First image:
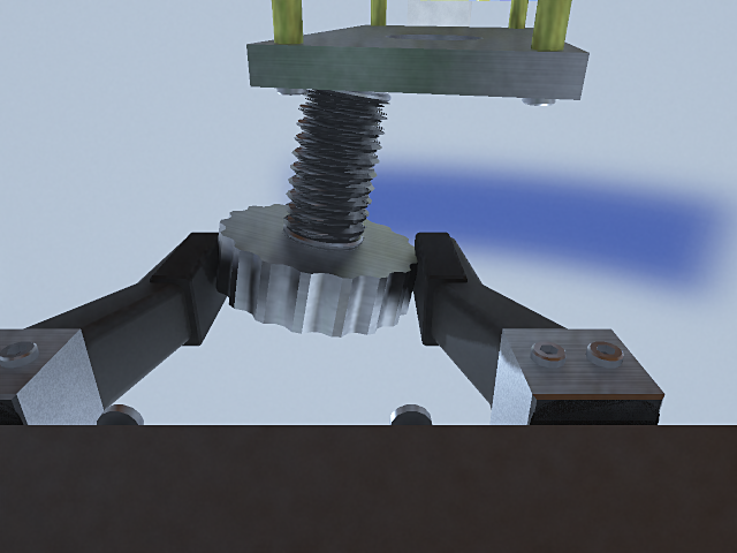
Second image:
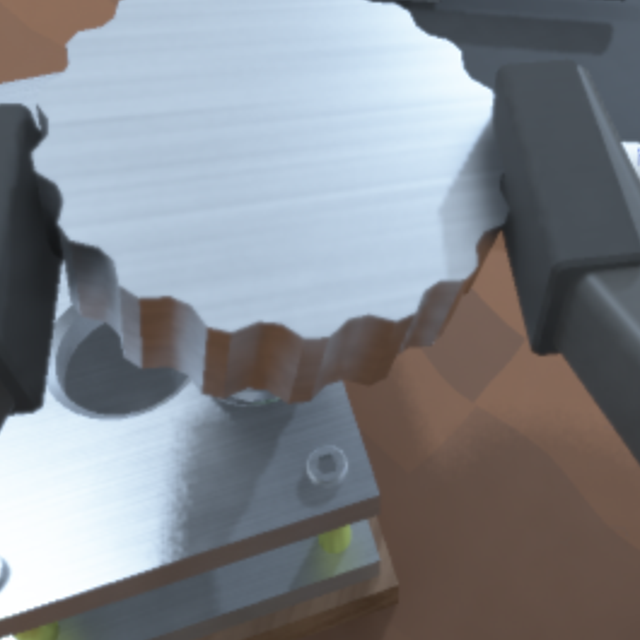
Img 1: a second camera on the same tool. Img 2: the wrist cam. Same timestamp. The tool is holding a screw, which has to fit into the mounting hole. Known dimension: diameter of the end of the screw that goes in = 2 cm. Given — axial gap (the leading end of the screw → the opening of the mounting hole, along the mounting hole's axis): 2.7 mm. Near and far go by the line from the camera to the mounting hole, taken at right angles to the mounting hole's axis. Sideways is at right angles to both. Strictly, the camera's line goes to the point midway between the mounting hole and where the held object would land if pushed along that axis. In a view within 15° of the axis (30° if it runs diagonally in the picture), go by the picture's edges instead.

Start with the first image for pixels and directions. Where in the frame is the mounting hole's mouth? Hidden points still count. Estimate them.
(431,70)
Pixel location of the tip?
(347,85)
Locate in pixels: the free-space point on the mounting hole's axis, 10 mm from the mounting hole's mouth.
(428,118)
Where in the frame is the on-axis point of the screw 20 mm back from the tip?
(332,177)
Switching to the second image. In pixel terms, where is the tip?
(251,344)
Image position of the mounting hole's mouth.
(126,345)
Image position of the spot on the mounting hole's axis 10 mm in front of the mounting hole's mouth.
(110,306)
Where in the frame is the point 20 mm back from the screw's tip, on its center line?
(263,271)
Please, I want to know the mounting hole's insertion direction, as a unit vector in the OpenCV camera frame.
[-0.03, 0.67, 0.74]
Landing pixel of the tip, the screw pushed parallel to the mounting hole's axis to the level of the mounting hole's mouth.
(253,354)
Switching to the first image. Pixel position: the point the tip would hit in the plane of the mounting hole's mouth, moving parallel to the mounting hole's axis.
(347,72)
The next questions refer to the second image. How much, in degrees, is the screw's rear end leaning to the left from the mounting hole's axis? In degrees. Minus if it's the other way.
-9
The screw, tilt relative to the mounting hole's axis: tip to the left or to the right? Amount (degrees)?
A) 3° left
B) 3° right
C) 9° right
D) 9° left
D
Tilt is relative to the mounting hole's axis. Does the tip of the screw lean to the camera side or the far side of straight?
It leans to the far side, by 8°.
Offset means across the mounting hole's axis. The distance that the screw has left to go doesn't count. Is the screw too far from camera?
No
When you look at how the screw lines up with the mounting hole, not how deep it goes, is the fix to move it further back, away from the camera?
Yes
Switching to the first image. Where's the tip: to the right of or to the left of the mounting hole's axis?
Left
